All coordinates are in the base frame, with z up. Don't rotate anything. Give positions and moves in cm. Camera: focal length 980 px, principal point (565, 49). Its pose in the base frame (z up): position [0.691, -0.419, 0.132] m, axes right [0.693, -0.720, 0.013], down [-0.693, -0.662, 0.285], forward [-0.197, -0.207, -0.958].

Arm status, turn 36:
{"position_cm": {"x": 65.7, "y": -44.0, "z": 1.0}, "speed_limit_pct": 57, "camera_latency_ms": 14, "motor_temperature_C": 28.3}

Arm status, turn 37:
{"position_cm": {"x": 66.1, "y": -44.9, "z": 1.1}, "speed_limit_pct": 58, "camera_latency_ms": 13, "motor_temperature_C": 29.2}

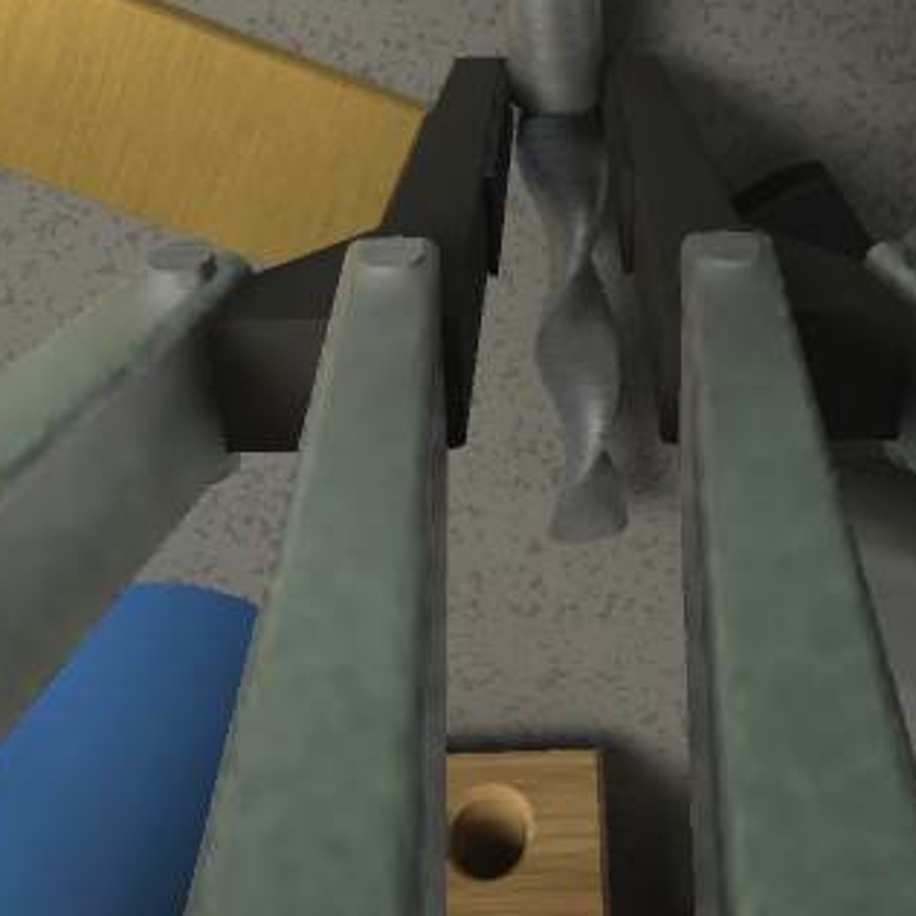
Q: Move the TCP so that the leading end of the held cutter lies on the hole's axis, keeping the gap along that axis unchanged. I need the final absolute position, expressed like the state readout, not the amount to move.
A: {"x": 64.9, "y": -43.7, "z": 1.6}

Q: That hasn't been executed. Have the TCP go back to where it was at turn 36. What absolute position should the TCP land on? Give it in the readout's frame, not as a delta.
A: {"x": 65.7, "y": -44.0, "z": 1.0}
